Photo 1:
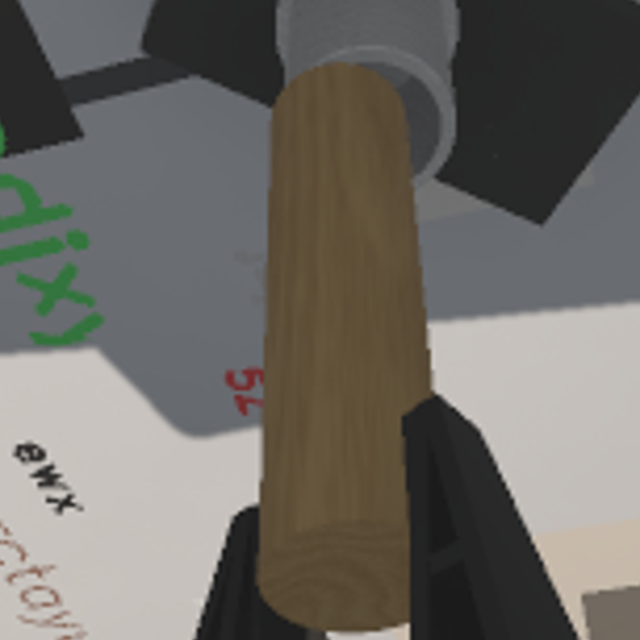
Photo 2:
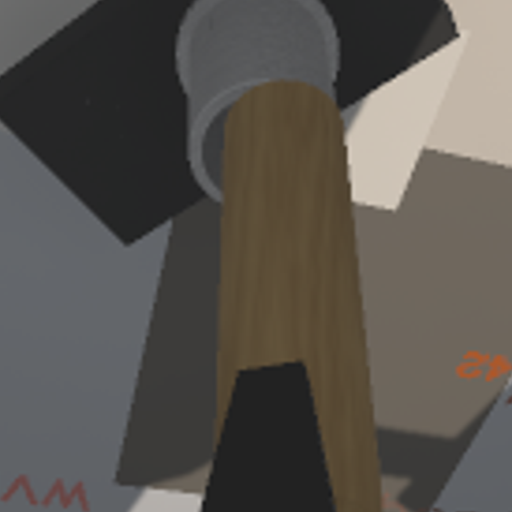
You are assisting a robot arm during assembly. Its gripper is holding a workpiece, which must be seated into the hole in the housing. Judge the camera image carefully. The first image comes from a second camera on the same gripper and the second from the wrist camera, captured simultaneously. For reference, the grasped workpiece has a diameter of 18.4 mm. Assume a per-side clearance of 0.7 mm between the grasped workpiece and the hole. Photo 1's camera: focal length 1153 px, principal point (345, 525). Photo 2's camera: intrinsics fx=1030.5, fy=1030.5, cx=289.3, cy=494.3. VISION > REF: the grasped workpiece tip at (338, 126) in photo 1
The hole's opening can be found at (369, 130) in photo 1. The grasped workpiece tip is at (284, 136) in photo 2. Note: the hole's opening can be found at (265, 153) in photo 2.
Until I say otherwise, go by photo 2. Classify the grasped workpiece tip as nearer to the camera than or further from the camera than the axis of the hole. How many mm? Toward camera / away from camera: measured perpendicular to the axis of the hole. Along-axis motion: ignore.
3 mm nearer
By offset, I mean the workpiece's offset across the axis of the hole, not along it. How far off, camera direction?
3 mm too close to the camera.
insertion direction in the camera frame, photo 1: [0.00, -0.77, 0.64]
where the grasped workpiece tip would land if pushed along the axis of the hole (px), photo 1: (338, 124)
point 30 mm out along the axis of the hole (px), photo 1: (372, 265)
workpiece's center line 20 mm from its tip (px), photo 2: (287, 217)
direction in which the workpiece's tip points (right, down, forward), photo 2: [-0.02, -0.78, 0.62]
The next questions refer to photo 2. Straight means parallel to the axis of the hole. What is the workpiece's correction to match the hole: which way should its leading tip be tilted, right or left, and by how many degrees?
Left, 2 degrees
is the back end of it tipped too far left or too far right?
left
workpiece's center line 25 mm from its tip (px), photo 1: (342, 241)
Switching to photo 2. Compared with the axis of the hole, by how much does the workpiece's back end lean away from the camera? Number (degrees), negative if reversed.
0
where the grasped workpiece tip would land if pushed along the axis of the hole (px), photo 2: (284, 134)
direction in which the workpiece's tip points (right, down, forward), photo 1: [-0.02, -0.78, 0.62]
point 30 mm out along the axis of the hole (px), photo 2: (276, 279)
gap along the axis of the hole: 0 mm
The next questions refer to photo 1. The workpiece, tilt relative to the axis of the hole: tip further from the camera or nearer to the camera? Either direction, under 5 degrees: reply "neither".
neither
